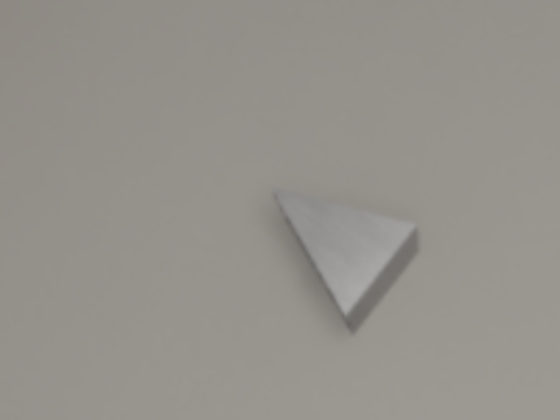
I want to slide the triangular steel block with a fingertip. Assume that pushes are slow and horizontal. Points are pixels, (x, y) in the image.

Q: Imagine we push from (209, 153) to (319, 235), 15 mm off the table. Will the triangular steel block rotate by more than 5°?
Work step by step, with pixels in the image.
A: In the image, it goes mostly right.
The center of mass is at (348, 255).
The push's line passes through the center of mass.
Pushing right, through the center of mass, slides it with almost no turn.
Answer: No
